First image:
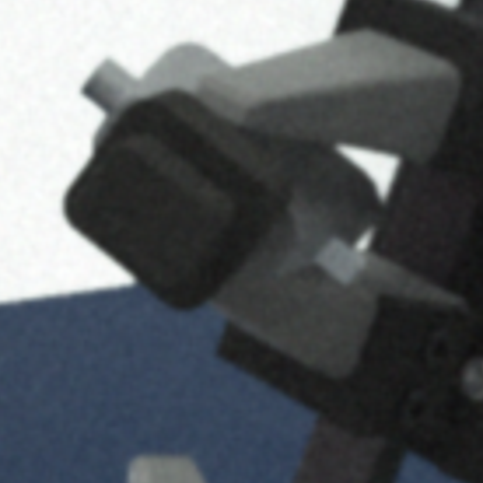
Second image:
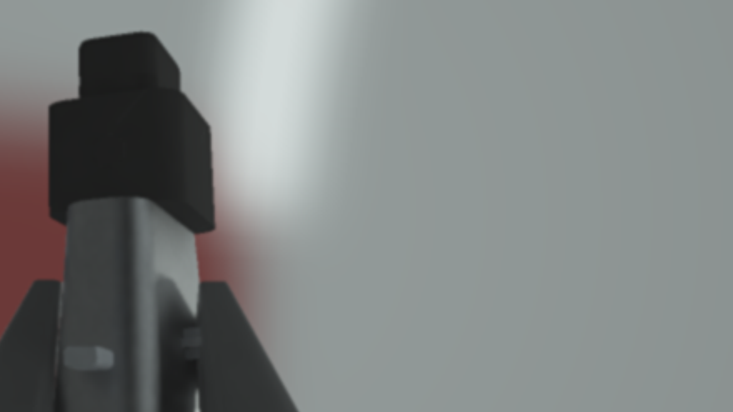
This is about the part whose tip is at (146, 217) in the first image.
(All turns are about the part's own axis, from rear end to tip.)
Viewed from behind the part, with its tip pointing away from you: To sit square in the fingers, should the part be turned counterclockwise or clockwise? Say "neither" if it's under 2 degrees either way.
clockwise
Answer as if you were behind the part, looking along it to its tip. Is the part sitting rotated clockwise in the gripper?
no
